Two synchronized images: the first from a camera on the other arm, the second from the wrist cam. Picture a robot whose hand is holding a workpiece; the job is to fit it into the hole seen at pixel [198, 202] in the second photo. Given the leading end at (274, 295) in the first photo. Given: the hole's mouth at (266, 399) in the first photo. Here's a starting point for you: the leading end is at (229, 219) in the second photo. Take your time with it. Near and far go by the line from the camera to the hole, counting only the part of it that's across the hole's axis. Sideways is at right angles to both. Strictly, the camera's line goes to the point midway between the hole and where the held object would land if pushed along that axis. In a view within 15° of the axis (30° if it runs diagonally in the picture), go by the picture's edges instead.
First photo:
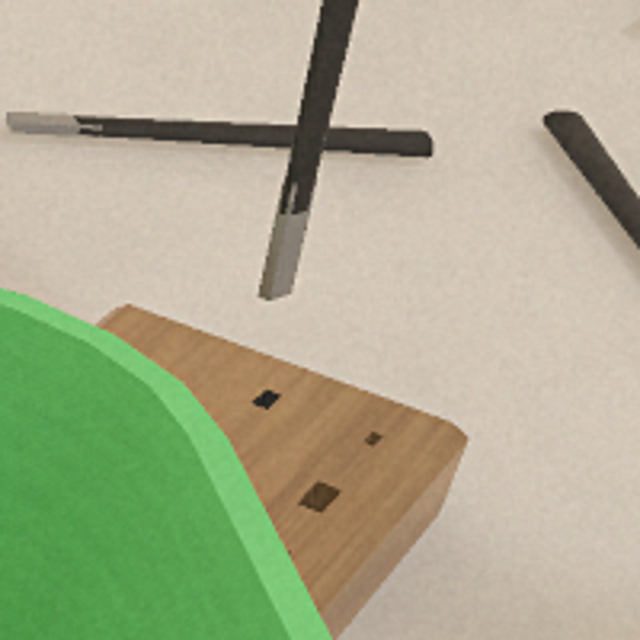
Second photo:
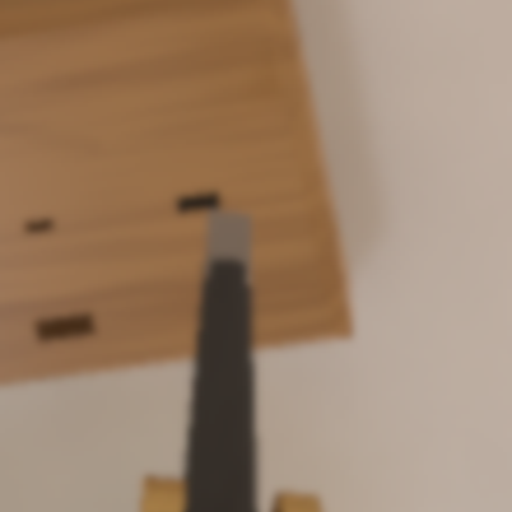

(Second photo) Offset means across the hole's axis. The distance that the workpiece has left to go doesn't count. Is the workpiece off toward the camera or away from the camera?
toward the camera
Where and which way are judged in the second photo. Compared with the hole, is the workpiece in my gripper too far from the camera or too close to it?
It's too close to the camera.
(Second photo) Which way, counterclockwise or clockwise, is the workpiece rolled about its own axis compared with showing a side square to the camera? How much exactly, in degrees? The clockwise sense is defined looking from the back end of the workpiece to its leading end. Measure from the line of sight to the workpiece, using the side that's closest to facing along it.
Can't tell exactly from this view: somewhere between 20 degrees clockwise and 11 degrees counterclockwise. A closer look or another angle would help.
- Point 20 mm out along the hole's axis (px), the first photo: (329, 210)
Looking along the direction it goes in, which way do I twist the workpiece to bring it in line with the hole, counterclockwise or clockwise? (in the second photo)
Twist it 17° counterclockwise.
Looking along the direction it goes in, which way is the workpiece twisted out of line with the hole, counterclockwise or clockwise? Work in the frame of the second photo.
It's twisted 17° clockwise out of line.
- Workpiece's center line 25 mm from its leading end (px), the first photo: (332, 39)
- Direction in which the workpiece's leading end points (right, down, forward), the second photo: [0.06, -0.23, 0.97]
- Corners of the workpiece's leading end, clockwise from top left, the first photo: (257, 297), (280, 289), (291, 293), (268, 302)
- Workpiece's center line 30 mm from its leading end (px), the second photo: (222, 418)
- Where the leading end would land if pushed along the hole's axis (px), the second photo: (231, 164)
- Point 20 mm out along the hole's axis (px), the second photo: (189, 338)
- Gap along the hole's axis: 9 mm
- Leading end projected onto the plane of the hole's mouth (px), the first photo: (248, 374)
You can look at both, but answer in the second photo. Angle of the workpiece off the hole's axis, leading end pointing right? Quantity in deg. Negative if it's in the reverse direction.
0
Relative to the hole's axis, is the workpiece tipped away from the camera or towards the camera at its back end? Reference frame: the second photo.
Towards
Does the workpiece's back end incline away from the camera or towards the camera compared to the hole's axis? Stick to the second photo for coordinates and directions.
Towards
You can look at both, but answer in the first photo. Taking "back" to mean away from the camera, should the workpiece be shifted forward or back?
forward
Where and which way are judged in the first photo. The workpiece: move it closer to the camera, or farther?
Closer
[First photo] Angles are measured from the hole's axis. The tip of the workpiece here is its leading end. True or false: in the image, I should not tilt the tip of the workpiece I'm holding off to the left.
False
